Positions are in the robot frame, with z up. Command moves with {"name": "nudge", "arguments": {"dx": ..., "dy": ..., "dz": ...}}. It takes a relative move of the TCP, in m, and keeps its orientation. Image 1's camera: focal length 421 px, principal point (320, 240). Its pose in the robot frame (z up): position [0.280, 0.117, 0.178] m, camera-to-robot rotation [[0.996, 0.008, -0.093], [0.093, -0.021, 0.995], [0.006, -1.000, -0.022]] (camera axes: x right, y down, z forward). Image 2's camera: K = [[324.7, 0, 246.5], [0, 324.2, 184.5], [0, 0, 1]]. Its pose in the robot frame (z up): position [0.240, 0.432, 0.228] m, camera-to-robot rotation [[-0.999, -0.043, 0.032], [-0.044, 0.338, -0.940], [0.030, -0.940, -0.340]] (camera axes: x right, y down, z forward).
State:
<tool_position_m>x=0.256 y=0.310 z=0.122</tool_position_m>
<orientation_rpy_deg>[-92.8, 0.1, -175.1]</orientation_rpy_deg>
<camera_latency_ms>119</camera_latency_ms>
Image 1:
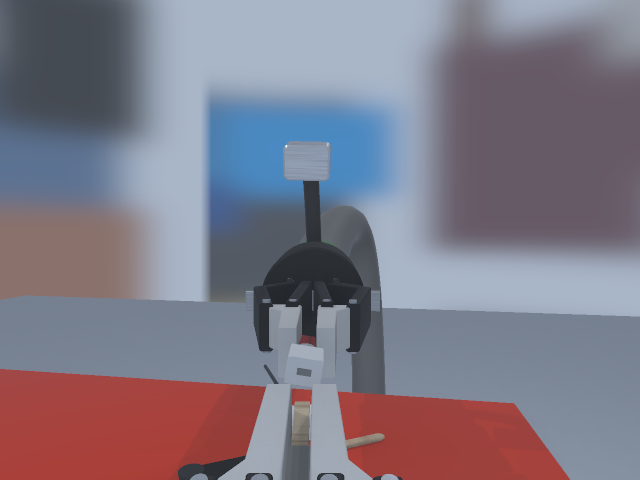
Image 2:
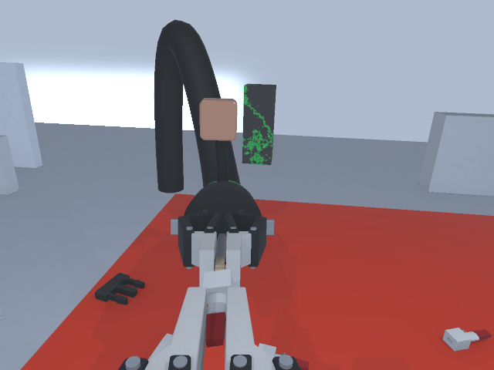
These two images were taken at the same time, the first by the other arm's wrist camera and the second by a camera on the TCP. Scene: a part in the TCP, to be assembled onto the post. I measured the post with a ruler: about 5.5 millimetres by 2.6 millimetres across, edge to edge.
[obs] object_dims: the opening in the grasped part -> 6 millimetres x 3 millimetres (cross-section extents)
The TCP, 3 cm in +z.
{"name": "nudge", "arguments": {"dx": 0.000, "dy": 0.000, "dz": 0.030}}

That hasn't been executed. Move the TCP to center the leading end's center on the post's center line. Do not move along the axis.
{"name": "nudge", "arguments": {"dx": 0.000, "dy": 0.000, "dz": -0.002}}

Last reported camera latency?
119 ms
